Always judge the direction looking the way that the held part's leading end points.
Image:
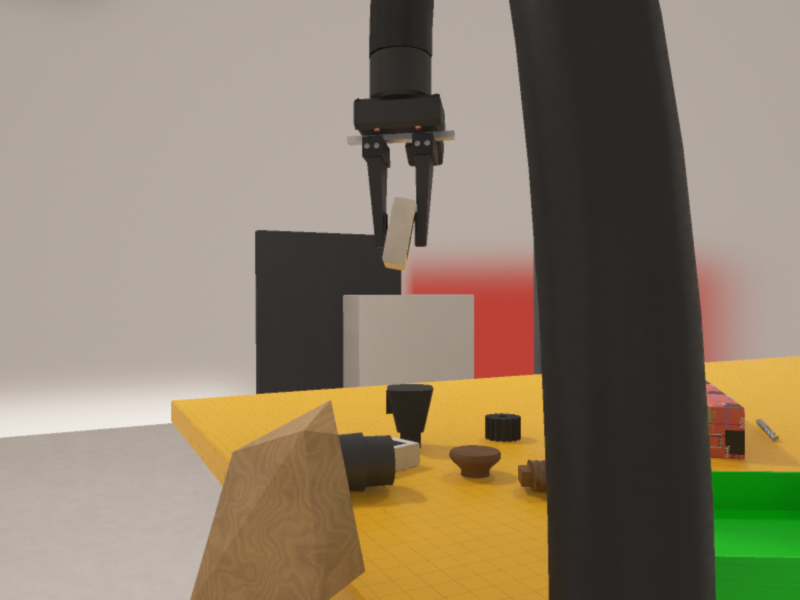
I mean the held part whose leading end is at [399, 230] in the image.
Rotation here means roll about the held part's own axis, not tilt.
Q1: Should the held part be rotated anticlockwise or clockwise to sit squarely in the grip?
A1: Clockwise
